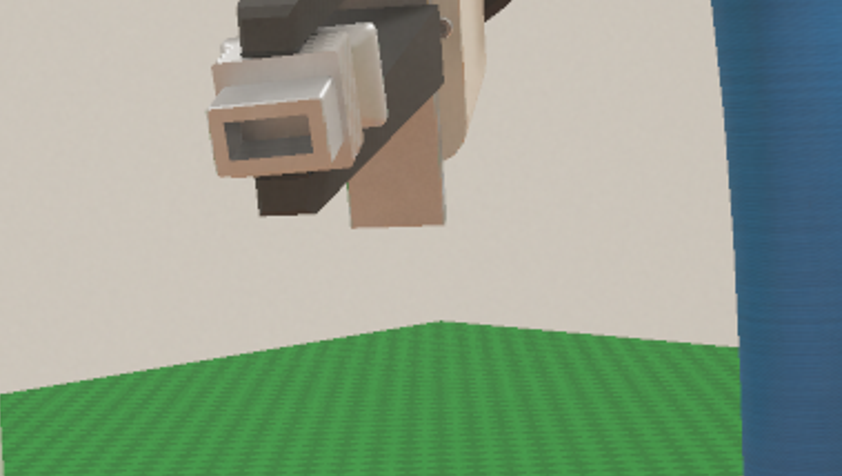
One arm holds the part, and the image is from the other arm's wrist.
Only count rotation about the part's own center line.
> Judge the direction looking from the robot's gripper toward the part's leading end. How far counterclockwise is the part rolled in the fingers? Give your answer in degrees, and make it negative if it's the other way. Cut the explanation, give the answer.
-3.0

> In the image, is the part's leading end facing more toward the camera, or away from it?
toward
